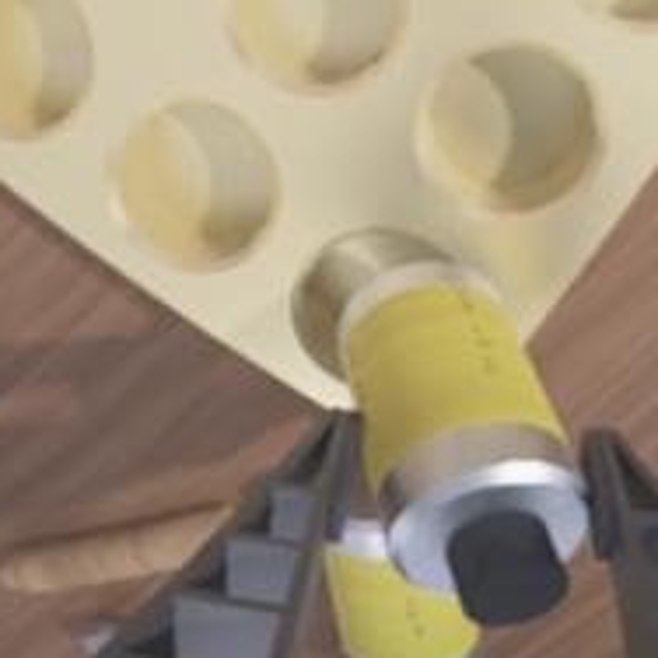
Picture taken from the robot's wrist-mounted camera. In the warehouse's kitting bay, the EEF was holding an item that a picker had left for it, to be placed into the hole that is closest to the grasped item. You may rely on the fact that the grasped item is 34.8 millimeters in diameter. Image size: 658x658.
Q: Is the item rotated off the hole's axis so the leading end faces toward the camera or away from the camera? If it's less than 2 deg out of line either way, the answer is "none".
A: toward
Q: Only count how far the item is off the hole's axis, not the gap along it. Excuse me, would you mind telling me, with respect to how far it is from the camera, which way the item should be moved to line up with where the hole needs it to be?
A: Farther from the camera
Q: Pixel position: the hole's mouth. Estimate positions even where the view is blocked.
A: (381, 313)
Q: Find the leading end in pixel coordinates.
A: (420, 323)
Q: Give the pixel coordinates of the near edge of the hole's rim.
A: (394, 238)
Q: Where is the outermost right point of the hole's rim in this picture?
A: (464, 327)
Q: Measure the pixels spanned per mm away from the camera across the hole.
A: 4.1
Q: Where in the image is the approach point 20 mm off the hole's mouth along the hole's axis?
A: (373, 353)
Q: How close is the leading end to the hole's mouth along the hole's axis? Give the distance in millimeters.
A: 7 mm
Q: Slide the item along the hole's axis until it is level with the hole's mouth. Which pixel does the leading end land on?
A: (421, 310)
